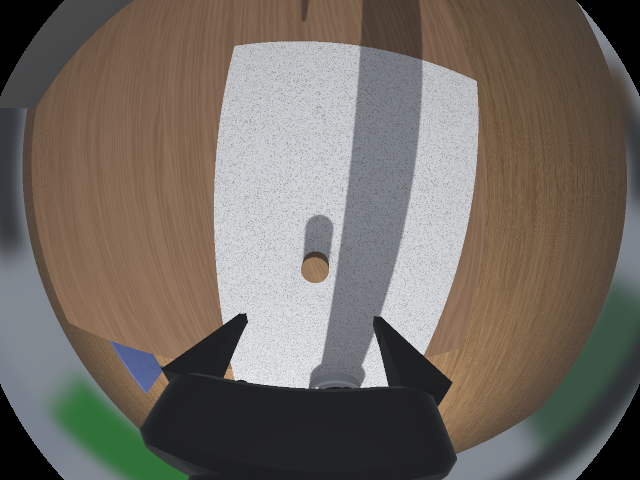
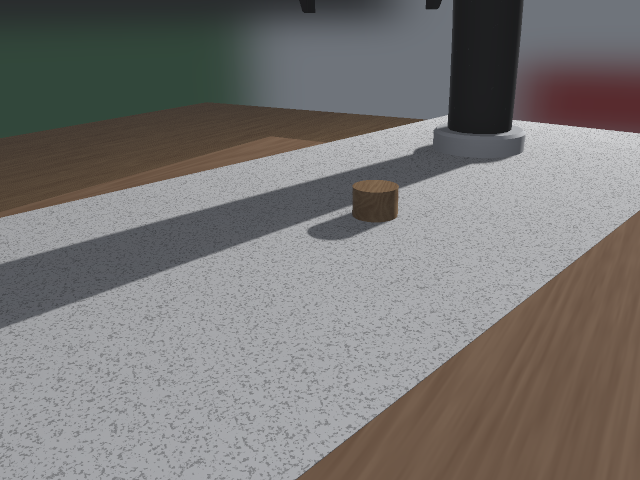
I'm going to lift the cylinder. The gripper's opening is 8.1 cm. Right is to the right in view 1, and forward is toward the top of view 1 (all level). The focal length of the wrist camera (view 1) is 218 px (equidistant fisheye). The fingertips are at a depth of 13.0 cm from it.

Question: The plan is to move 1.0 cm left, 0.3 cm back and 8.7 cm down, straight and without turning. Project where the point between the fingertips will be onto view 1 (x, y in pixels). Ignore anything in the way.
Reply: (305, 270)

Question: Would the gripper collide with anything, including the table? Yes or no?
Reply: No

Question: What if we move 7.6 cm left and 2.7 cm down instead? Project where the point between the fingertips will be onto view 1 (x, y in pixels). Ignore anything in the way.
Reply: (216, 293)

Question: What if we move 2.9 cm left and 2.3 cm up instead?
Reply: (253, 342)
